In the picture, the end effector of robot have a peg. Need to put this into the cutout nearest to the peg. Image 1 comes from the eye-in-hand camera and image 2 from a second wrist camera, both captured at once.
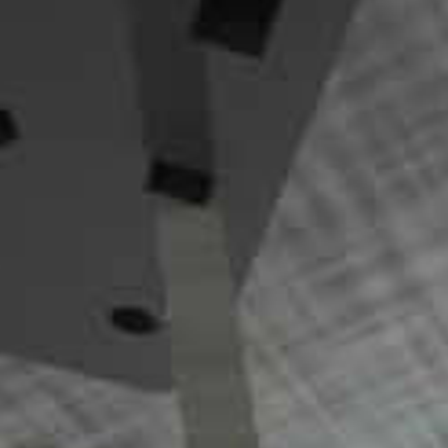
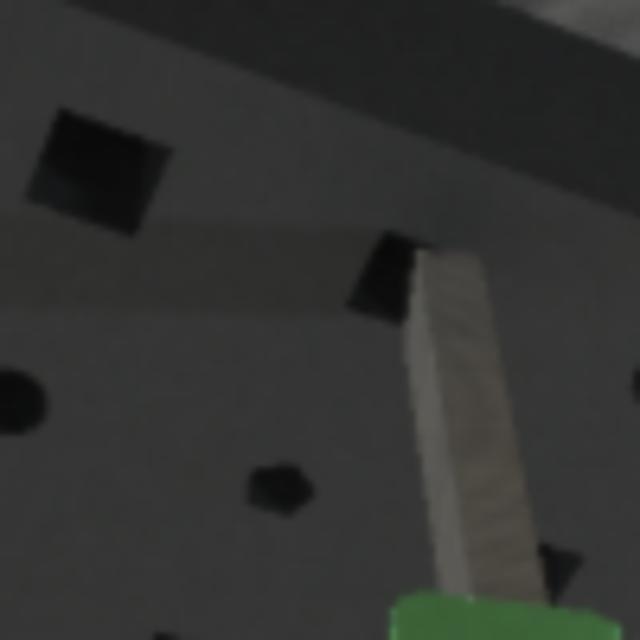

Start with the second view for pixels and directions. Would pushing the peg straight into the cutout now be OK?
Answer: Not yet. Swing the peg's rear end 4° to the left and 9° further from the camera, pivoting on its tip. Roll it 17° clockwise, as seen from its rear end. Move the peg 0.0037 m to the left and 0.0008 m further from the camera. Then slide it straight in.

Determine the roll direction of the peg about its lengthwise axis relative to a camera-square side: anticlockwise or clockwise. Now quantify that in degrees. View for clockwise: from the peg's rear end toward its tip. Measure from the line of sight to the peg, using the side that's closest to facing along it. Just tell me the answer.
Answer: 16° clockwise
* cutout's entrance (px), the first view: (179, 183)
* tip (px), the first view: (188, 225)
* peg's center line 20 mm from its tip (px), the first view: (205, 337)
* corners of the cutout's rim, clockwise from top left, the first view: (154, 158), (215, 176), (204, 207), (144, 189)
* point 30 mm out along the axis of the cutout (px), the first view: (159, 345)
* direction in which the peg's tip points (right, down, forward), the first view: [-0.11, -0.81, 0.57]
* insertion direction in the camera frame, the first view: [0.05, -0.79, 0.61]
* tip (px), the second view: (441, 299)
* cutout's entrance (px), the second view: (392, 279)
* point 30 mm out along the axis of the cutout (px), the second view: (395, 551)
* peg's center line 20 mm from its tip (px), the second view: (465, 441)
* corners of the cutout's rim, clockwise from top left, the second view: (384, 228), (443, 250), (401, 327), (343, 307)
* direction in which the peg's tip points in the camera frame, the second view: [-0.09, -0.65, 0.75]
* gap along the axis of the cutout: 0.0036 m
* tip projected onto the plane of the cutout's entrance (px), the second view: (440, 269)
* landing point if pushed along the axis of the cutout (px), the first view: (190, 207)

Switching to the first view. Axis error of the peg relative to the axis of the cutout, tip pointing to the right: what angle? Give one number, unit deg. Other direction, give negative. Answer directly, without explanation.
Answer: -10
